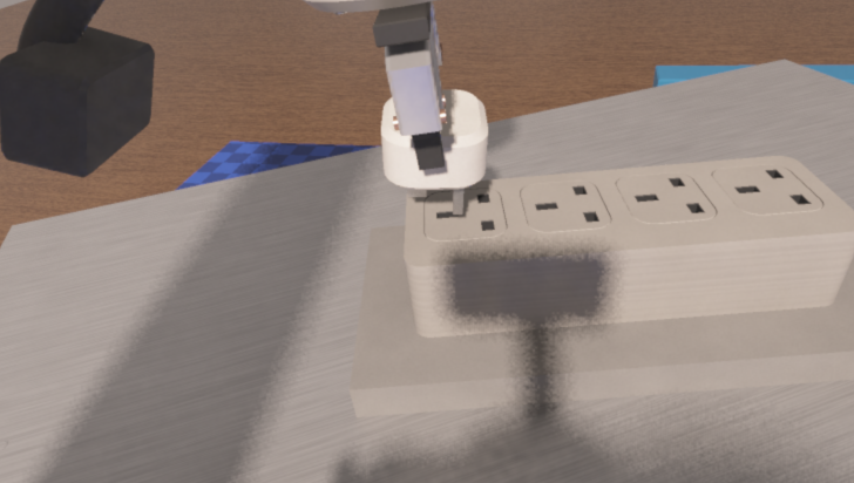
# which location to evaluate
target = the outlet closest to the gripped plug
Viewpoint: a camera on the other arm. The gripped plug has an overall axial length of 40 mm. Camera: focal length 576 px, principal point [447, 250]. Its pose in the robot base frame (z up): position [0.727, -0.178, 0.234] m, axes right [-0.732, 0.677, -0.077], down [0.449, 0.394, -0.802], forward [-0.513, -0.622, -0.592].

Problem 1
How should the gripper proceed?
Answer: Swing the gripped plug's upper end 5° left and 5° to the far side, pivoting on its lower end. Move the gripped plug 12.1 mm right and 0.7 mm to the near side. Then guide it straight in.

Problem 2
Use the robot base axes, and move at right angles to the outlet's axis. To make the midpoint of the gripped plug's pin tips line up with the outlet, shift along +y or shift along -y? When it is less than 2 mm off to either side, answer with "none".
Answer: +y

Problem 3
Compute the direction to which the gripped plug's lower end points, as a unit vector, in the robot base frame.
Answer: [0.01, -0.13, -0.99]

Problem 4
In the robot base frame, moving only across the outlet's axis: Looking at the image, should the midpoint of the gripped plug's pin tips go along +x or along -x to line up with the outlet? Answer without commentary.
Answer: -x

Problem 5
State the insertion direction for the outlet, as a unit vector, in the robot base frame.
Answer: [0.00, 0.00, -1.00]

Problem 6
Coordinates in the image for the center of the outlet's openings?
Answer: [464, 213]

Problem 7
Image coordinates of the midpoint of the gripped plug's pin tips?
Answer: [434, 195]

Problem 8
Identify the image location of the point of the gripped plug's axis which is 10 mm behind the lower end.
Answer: [434, 175]

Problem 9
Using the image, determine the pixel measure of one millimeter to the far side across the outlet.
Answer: 1.2

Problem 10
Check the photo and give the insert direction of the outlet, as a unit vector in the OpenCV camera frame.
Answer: [0.08, 0.80, 0.59]

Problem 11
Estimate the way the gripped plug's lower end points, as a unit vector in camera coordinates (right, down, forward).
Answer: [-0.02, 0.75, 0.66]

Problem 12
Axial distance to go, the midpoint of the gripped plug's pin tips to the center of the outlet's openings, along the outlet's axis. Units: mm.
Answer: 10.1 mm

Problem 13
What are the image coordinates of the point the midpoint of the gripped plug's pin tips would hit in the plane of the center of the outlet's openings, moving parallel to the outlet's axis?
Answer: [436, 214]
